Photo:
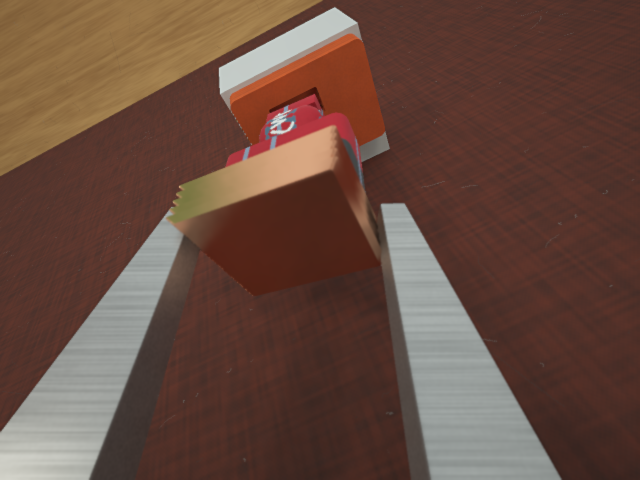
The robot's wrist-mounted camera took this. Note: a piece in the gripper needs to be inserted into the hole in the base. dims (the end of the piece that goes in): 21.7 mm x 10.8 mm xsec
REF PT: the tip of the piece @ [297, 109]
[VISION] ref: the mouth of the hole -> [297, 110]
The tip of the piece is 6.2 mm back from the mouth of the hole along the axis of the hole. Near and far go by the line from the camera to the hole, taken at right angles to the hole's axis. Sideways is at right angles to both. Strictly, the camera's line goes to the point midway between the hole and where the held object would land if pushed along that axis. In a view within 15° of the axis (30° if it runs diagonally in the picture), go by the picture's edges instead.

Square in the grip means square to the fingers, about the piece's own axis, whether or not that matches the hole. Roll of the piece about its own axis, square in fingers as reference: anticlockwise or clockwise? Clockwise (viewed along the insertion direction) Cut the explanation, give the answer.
Anticlockwise
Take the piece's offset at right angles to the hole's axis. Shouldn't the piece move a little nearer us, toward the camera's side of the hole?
No
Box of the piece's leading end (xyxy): [280, 97, 314, 121]
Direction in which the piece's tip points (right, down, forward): [0.00, -0.76, 0.65]
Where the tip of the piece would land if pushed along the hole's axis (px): [294, 104]
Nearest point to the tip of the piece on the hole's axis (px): [300, 116]
